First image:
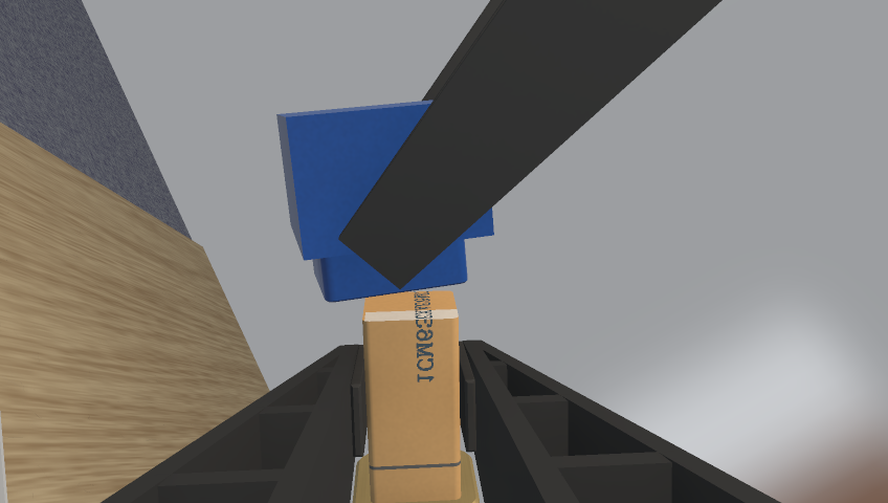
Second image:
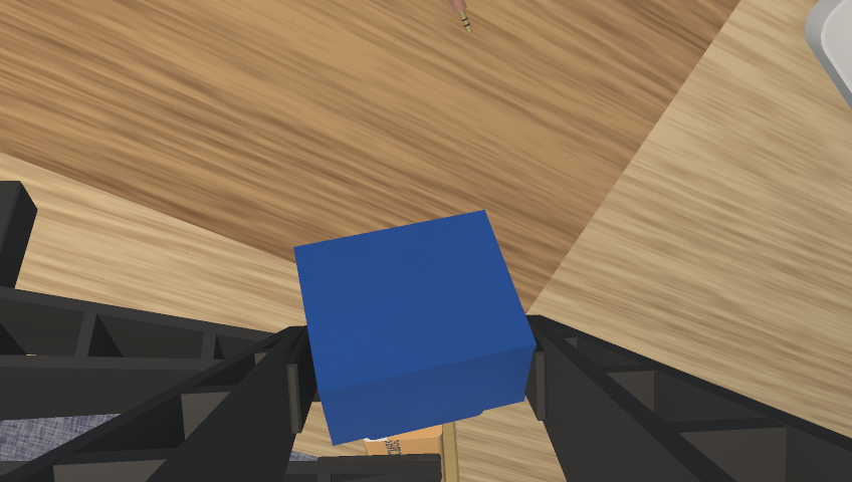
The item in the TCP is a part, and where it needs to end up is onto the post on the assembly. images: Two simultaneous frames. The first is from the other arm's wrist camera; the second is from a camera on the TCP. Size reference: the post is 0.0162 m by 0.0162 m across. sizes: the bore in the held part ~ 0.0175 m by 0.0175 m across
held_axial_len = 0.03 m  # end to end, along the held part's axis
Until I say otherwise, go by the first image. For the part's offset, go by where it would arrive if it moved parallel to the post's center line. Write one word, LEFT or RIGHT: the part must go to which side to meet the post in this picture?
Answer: RIGHT

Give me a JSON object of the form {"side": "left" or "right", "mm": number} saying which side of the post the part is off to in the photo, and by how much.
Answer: {"side": "left", "mm": 4}

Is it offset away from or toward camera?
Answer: Away

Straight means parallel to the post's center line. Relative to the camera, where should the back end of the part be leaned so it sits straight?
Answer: Toward the camera

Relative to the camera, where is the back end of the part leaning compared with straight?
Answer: Away from the camera

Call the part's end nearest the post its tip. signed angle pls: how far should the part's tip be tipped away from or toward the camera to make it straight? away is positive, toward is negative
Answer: +2°

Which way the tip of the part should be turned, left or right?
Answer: It should be turned to the left.

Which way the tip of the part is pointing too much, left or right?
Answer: It points too much to the right.
